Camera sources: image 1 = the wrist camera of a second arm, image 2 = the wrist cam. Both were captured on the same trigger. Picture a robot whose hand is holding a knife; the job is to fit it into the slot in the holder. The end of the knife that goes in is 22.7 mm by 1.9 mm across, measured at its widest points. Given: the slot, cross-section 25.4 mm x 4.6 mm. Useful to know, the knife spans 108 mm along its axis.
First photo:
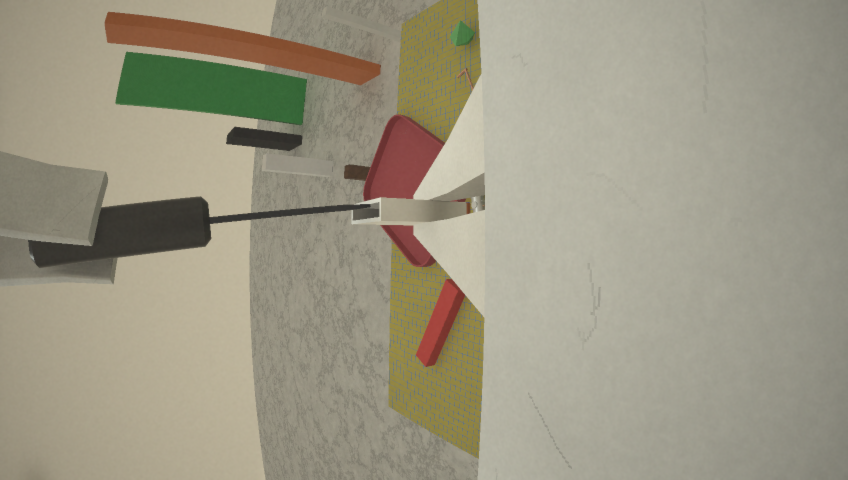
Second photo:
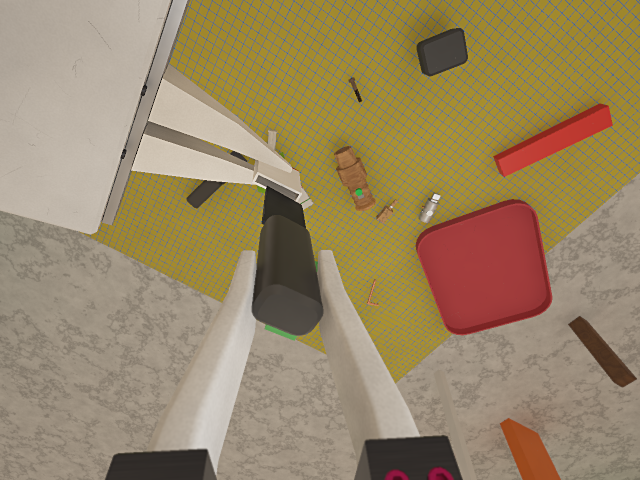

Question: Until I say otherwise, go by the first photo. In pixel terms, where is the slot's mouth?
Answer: (364, 212)
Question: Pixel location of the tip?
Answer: (356, 207)
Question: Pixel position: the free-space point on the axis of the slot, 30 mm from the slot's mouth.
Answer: (275, 209)
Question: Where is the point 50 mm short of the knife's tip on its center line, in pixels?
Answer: (210, 220)
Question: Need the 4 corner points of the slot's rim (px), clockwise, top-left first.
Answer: (352, 208), (379, 201), (379, 217), (352, 220)
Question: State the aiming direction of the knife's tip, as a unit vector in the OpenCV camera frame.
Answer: [0.84, -0.11, 0.54]
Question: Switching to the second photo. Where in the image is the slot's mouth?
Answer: (277, 188)
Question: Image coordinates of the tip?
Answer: (284, 195)
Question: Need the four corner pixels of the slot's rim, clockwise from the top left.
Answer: (258, 174), (299, 194), (295, 200), (255, 181)
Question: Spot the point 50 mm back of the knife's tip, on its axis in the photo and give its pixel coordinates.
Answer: (285, 233)
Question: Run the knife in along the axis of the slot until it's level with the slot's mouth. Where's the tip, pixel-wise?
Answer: (284, 195)
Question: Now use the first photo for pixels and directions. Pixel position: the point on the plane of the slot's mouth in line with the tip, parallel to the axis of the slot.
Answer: (359, 207)
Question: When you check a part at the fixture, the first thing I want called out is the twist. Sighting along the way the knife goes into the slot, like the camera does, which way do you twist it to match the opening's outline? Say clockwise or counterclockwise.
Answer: counterclockwise
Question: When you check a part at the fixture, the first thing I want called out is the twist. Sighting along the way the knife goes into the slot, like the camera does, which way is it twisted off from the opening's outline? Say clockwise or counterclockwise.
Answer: clockwise
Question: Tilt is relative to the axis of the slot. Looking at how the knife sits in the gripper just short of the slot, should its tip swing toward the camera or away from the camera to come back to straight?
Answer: Its tip should swing 4° toward the camera.
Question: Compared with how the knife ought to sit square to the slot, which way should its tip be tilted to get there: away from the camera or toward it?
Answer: Toward it
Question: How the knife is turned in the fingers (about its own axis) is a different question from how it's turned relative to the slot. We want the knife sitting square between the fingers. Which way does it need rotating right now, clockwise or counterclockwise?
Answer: It needs rotating counterclockwise, by 30°.
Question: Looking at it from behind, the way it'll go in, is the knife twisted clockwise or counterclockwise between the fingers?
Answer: clockwise
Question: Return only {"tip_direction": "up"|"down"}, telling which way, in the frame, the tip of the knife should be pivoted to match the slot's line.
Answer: {"tip_direction": "down"}
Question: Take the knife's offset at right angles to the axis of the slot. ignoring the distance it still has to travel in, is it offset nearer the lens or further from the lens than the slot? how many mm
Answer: further from the lens, 5.5 mm
